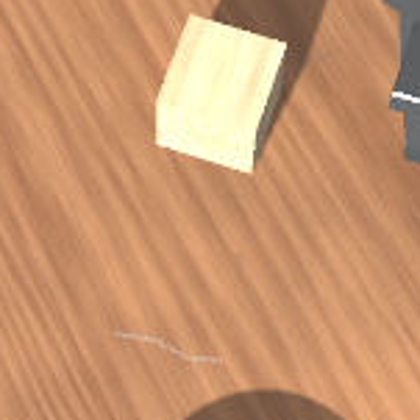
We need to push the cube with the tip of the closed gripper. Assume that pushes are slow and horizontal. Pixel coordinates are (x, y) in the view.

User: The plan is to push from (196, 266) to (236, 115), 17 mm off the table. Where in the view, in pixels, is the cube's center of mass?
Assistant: (220, 94)

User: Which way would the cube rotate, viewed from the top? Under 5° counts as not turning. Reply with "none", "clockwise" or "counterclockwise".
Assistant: counterclockwise
